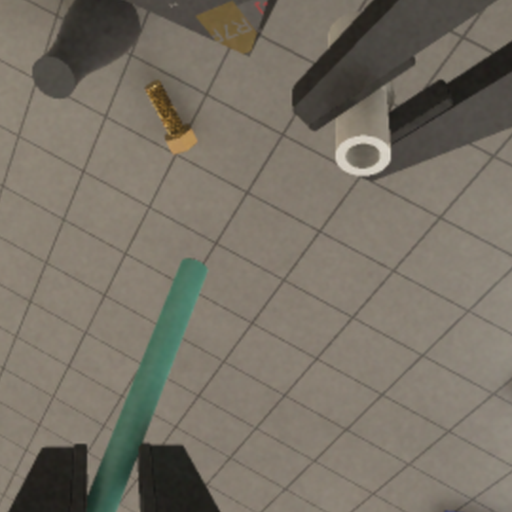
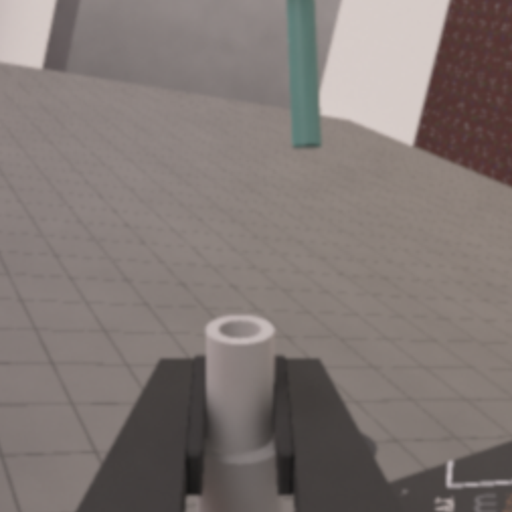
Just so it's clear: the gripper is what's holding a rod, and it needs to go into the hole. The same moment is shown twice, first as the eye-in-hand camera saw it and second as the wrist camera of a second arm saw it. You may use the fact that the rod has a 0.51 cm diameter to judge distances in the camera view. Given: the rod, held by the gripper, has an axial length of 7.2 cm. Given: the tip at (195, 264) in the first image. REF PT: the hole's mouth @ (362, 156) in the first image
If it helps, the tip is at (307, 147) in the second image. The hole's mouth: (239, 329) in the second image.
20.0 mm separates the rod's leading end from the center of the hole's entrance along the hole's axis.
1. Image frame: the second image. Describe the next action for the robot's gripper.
Tilt the rod's tail end 3° right and 20° toward the camera, pivoting on its tip. Move the rod 10.1 mm left and 28.2 mm toward the camera. Then slide it straight in.
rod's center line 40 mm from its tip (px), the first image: (109, 485)
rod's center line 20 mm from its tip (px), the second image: (302, 32)
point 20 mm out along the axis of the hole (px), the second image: (239, 191)
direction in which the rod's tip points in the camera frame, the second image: [0.03, 0.98, -0.18]
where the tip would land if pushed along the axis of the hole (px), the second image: (305, 261)
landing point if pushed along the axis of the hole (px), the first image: (207, 186)

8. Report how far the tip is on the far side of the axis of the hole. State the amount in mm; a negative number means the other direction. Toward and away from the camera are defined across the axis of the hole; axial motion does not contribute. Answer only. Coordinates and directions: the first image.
10.3

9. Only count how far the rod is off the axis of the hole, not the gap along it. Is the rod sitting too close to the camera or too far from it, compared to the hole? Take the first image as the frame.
Too far

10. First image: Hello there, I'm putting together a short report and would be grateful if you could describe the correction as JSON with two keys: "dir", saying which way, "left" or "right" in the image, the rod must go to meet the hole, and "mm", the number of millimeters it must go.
{"dir": "right", "mm": 28.1}

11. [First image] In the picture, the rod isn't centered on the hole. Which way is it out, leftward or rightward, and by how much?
Leftward, 28.1 mm
